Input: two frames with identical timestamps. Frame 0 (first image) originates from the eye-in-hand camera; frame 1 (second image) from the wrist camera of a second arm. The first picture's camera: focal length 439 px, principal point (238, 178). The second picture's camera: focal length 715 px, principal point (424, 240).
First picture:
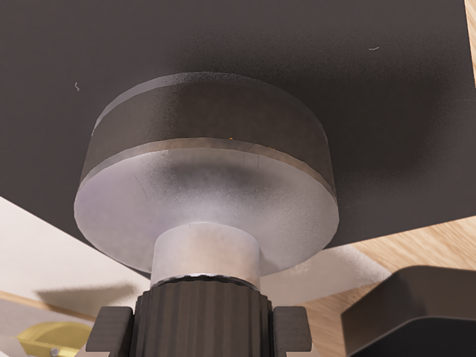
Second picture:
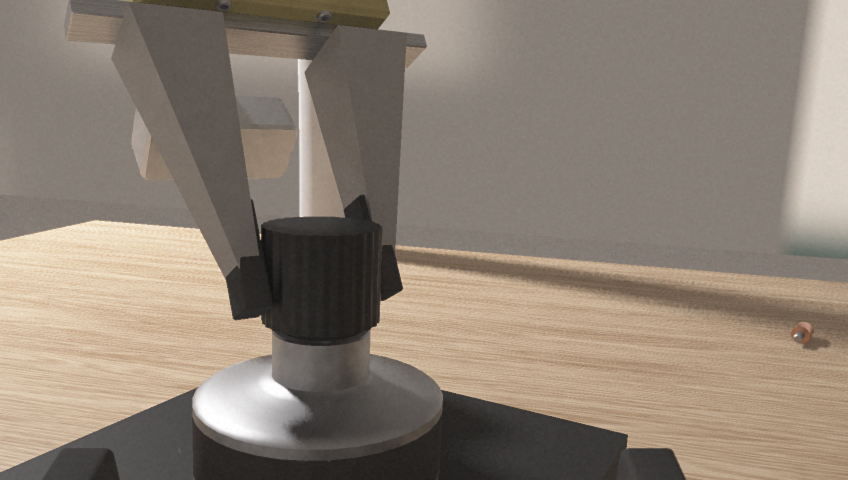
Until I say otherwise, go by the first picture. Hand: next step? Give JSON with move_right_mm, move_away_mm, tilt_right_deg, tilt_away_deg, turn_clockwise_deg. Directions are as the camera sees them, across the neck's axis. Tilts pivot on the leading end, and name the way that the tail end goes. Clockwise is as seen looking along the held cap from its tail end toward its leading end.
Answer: {"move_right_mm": 0.0, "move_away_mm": 0.5, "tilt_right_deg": 0, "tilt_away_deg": 0, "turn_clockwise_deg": 0}
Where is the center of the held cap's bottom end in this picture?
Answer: (204, 307)
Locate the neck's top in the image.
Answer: (205, 297)
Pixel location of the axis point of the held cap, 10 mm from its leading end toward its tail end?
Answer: (202, 346)
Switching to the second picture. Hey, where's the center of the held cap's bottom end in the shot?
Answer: (321, 319)
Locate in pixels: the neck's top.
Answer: (321, 328)
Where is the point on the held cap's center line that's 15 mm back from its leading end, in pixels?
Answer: (321, 270)
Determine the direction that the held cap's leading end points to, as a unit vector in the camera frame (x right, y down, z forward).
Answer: [-0.04, 0.98, 0.18]
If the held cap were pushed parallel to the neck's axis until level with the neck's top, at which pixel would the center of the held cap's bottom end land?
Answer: (321, 327)
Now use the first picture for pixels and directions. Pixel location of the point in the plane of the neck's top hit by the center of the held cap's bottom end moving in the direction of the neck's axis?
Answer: (205, 297)
